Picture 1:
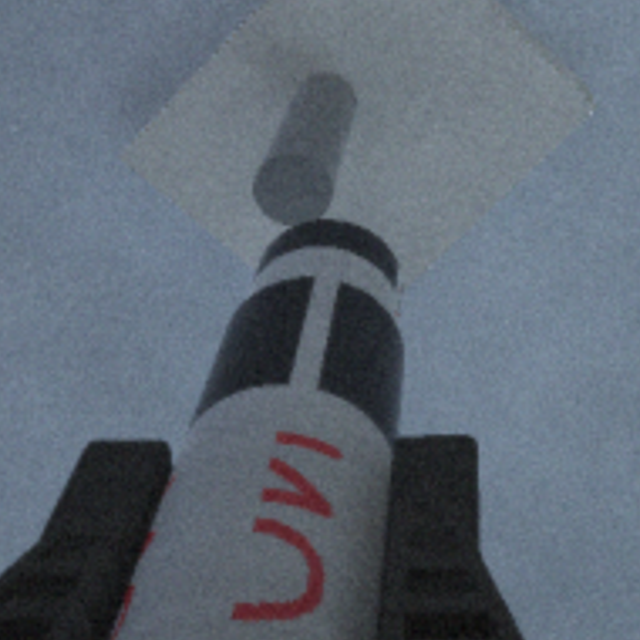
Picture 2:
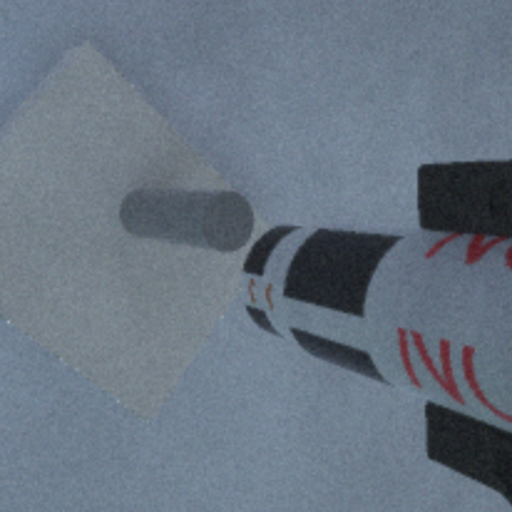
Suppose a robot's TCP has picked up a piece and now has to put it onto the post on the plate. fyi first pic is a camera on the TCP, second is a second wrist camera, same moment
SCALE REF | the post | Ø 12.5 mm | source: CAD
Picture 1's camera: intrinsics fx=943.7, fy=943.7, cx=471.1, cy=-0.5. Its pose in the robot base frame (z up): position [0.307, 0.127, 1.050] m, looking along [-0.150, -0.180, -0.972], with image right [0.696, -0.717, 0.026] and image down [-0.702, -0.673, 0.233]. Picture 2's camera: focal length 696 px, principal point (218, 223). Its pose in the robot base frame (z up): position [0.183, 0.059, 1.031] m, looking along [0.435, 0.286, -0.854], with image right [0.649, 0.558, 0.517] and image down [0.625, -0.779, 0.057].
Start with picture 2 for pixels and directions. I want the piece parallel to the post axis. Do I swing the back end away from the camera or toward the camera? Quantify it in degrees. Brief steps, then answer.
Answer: Leading end at (289, 279)
30 mm back along its center line: (412, 307)
If it were straight, that would be at (423, 307)
The difference has a component of 10.4 px toward the camera
At about 5.2 px/mm, that's 10.4 / 5.2 = 2.0 mm
Its back end leans asin(2.0 / 30) = 4° that way, so its leading end points away from the camera
Answer: Away, 4°
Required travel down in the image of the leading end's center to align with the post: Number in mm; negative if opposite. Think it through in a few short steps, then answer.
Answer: Leading end at (289, 279), post at (228, 221)
Gap along the axis ≈ 23.3 mm
Pushed straight on, it lands at (219, 265)
Its miss has a component of 44.2 px down in the image
Scale that way ≈ 4.98 px/mm
Offset = 44.2 / 4.98 = 8.9 mm
Answer: -8.9
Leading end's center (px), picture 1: (330, 282)
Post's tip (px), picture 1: (293, 189)
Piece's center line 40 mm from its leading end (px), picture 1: (274, 532)
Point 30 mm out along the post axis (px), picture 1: (255, 291)
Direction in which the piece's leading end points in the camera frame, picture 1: [-0.01, -0.30, 0.95]
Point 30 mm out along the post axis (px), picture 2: (325, 231)
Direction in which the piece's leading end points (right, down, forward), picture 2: [-0.46, -0.05, 0.89]
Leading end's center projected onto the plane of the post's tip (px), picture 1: (347, 205)
